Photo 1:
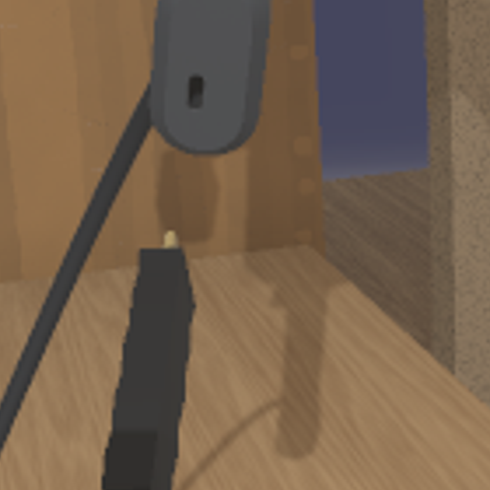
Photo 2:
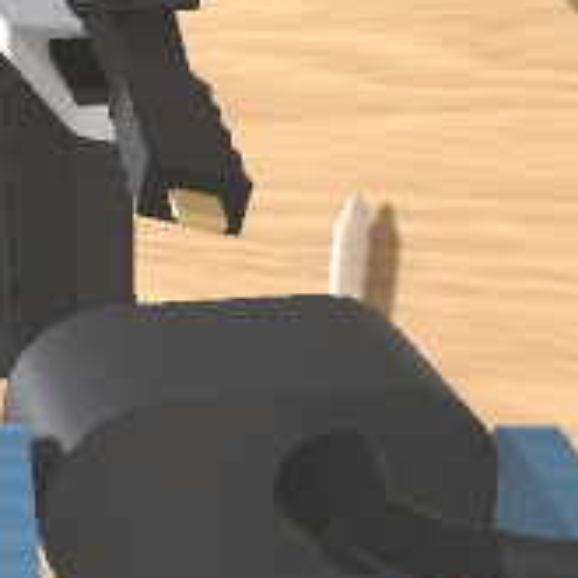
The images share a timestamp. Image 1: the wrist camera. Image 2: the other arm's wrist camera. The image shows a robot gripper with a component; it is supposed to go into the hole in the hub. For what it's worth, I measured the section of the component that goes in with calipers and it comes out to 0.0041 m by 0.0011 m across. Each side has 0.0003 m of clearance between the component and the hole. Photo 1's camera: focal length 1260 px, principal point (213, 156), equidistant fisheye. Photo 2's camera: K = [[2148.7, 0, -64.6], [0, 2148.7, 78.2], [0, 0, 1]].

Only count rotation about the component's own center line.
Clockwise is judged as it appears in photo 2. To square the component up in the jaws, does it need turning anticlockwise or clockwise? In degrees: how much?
Anticlockwise, 15°
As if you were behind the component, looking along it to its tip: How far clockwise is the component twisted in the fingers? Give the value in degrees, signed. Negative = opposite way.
-15
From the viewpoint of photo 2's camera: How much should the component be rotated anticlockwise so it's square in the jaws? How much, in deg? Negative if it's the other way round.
+15
